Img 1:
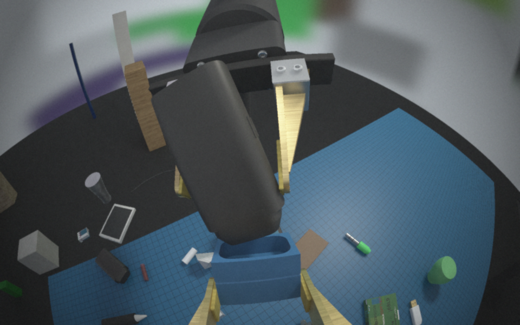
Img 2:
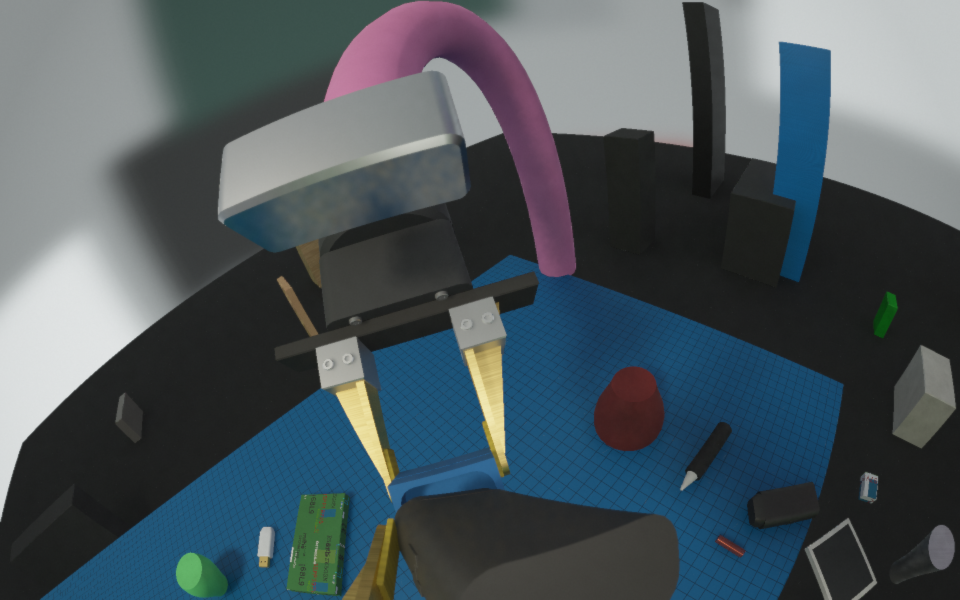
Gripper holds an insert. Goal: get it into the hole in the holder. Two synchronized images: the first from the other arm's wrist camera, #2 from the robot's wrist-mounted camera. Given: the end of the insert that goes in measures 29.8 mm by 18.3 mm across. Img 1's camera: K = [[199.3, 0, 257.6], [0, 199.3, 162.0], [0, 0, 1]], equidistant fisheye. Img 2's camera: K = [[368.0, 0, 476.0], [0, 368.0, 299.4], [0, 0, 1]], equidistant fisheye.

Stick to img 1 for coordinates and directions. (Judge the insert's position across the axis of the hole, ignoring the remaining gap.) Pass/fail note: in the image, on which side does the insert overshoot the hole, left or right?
Right

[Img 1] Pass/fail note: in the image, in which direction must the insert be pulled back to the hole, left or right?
Left

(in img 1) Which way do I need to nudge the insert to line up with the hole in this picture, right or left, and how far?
Left, 0.6 mm

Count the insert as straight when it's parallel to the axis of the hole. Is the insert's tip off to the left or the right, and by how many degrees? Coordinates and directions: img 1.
The right, 19°

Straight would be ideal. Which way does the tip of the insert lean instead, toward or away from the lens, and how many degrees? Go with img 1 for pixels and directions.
Away from the lens, 3°

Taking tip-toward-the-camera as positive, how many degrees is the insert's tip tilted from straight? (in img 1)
-3 degrees

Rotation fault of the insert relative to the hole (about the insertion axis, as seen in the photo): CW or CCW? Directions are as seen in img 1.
CW

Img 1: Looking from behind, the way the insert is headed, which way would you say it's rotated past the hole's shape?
Clockwise.

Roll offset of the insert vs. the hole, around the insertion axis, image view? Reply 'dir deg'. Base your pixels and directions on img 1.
cw 12

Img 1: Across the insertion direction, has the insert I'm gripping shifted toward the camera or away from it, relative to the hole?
It has shifted away from the camera.

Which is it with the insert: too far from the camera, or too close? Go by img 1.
Too far from the camera, 1.9 mm.
